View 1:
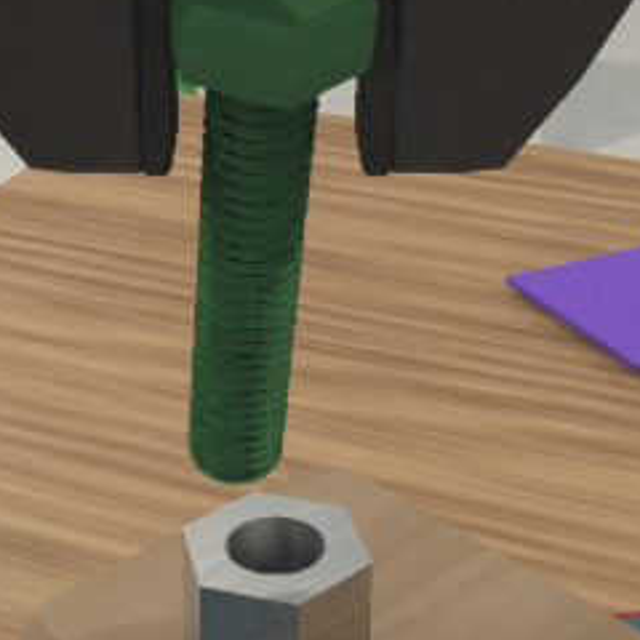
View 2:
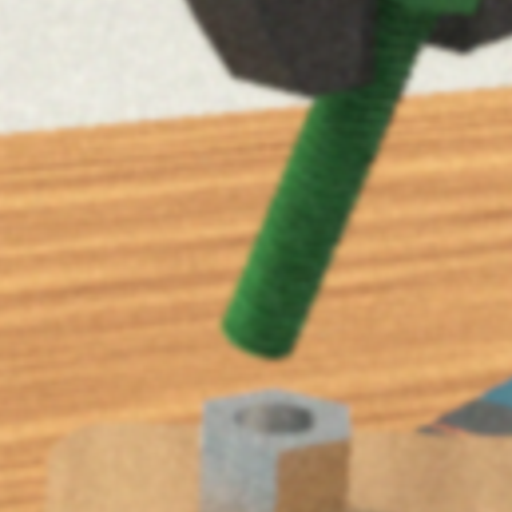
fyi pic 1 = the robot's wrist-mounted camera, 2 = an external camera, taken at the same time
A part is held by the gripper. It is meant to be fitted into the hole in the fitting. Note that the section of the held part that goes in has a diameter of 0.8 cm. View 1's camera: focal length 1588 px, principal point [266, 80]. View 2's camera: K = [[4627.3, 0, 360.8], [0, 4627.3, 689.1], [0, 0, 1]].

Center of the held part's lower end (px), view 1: [234, 448]
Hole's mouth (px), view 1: [275, 545]
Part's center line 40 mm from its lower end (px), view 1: [264, 63]
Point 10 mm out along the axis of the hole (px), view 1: [275, 440]
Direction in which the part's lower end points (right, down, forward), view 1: [-0.06, 0.79, 0.61]
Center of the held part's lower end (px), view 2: [256, 338]
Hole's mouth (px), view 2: [276, 418]
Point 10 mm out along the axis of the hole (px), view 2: [280, 322]
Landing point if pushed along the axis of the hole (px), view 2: [253, 427]
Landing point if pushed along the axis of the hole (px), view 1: [235, 544]
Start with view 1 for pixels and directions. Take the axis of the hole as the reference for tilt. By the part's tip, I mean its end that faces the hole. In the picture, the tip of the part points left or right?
left
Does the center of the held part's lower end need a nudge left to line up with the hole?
No
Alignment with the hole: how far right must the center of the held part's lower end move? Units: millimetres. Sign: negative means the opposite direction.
3.4
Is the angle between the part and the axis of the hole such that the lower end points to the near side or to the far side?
Far side
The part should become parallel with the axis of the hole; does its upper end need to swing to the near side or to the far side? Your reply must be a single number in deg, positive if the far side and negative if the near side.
20
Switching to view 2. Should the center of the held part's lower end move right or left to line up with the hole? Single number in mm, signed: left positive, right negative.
-2.2
